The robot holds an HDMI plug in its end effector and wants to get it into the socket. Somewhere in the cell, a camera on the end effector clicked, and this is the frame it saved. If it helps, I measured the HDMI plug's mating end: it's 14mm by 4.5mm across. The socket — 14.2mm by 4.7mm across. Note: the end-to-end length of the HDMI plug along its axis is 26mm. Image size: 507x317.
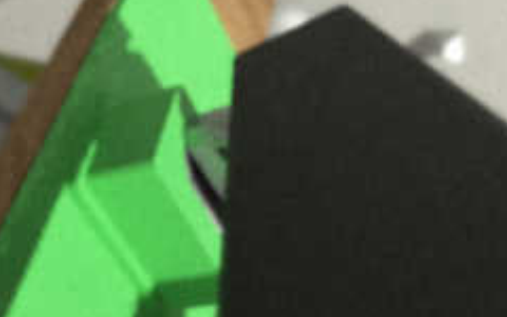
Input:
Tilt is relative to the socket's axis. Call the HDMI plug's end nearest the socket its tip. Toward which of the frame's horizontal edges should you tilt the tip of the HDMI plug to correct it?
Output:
Toward the top edge
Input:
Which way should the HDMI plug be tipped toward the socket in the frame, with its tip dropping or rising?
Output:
rising
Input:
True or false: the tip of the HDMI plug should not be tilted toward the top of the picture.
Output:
False
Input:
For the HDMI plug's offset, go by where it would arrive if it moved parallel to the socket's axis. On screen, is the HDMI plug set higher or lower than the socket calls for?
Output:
higher
